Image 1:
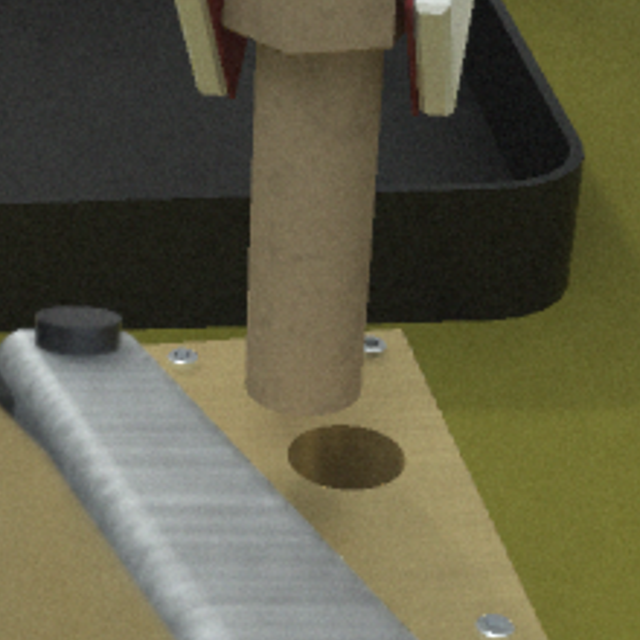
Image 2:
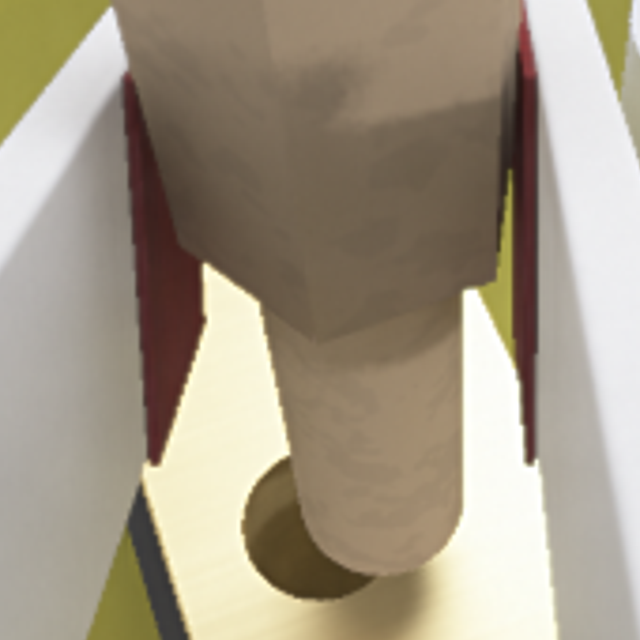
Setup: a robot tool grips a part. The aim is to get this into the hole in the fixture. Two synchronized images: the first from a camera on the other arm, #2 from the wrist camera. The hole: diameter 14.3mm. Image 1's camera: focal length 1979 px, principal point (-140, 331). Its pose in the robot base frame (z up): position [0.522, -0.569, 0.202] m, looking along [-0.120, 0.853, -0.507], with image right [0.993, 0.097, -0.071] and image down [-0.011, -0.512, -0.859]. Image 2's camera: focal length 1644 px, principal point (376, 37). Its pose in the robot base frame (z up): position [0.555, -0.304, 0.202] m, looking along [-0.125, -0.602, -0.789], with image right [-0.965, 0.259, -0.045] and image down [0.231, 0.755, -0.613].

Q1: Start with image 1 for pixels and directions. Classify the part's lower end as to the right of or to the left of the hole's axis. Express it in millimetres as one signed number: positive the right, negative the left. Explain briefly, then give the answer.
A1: Tip at (302, 385), hole at (346, 456)
Gap along the axis ≈ 8.9 mm
Pushed straight in, it lands at (299, 445)
Its miss has a component of 47.0 px to the left
Scale that way ≈ 8.21 px/mm
Offset = 47.0 / 8.21 = 5.7 mm
So: -5.7

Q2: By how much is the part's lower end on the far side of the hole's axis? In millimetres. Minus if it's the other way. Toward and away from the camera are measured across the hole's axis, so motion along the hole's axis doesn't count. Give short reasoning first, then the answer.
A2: Image 1: tip at (302, 385), hole at (346, 456)
Image 2: tip at (382, 493), hole at (321, 521)
Let g be the gap along the axis, d the offset away from image 1's camera, and s the offset to the right in image 1
s ≈ -5.7 mm
In image 1 it looks 8.4 mm out along the axis: 0.83 g + 0.56 d + 0.01 s = 8.4
In image 2 it looks 1.2 mm out along the axis: 0.37 g - 0.93 d + 0.06 s = 1.2
Solving: g = 8.9 mm, d = 1.9 mm
So: 1.9

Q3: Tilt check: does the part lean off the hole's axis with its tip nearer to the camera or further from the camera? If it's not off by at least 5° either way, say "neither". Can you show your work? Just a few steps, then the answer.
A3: If it were straight, the part would be seen about 58° from end-on
It's seen about 58° from end-on
Its back end leans 58 - 58 = 0°
So: neither
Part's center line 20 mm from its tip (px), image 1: (310, 242)
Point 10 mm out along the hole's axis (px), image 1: (350, 388)
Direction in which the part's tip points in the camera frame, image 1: [0.07, 0.86, 0.51]
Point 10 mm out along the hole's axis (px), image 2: (312, 476)
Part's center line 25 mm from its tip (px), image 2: (368, 358)
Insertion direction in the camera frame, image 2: [0.04, 0.61, 0.79]
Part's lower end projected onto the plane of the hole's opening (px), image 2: (386, 532)

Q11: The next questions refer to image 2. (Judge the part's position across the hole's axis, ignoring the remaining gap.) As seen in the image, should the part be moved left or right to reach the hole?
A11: Left

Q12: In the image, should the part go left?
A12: Yes
